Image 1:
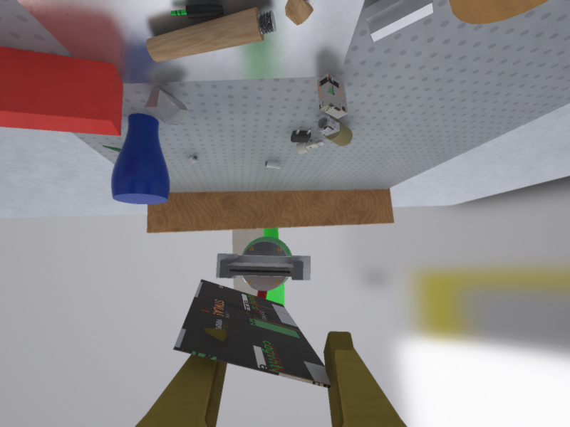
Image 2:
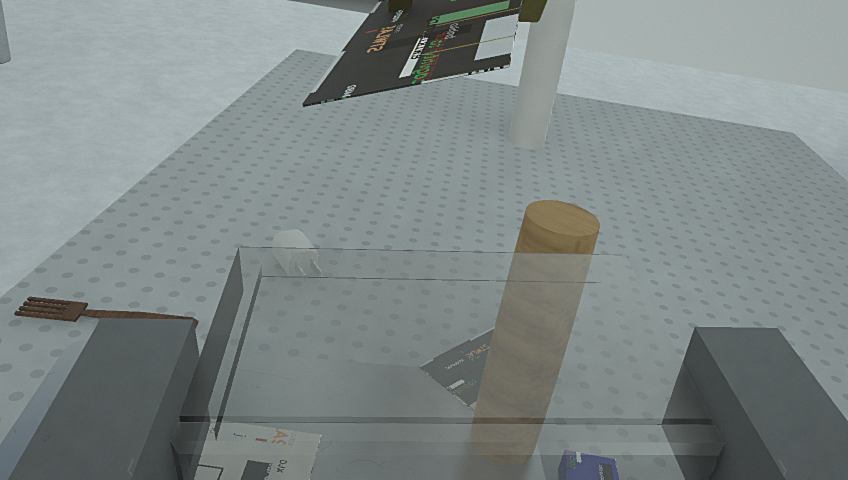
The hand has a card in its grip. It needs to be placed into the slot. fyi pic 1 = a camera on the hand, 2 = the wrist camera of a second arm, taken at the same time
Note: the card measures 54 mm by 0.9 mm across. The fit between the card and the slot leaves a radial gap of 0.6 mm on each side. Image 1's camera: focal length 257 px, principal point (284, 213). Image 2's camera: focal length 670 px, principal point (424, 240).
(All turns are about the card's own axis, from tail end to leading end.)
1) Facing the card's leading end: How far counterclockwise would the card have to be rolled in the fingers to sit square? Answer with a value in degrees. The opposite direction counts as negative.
-19

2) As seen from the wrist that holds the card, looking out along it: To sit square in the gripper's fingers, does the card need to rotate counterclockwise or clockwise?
counterclockwise

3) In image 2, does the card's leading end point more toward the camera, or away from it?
toward
